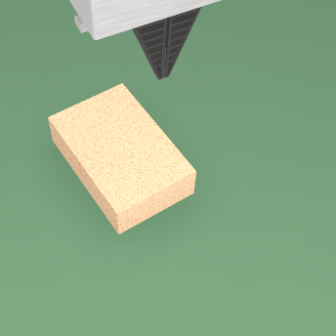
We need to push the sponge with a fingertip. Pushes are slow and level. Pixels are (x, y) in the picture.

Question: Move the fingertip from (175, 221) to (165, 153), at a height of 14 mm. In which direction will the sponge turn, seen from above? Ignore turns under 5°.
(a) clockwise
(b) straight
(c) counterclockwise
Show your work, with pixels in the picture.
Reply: In the picture, it goes mostly up.
The center of mass is at (120, 155).
The push's line passes right of the center of mass.
Pushing up, right of the center of mass, turns it counterclockwise.
Answer: c
